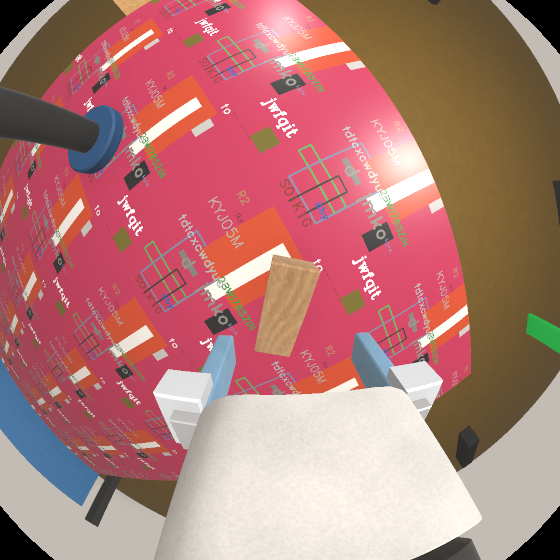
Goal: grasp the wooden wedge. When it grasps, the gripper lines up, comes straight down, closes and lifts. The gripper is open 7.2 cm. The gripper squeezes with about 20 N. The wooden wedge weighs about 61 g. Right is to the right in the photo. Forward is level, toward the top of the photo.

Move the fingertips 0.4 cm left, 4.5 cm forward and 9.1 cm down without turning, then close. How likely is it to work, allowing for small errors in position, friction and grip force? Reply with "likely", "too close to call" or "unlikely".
too close to call

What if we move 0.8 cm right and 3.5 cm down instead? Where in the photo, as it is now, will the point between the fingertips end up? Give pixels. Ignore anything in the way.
(302, 323)

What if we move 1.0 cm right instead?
(310, 348)

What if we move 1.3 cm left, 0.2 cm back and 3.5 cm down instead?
(273, 326)

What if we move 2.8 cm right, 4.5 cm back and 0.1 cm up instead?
(332, 399)
